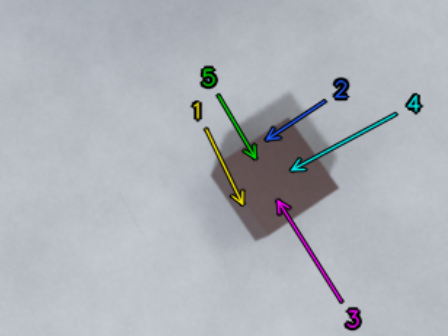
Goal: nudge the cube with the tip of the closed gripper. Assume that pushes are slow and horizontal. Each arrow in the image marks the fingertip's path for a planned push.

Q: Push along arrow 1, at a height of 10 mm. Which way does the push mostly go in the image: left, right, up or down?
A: down

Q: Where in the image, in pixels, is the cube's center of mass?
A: (271, 181)

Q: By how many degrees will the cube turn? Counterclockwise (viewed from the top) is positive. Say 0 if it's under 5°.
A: 35
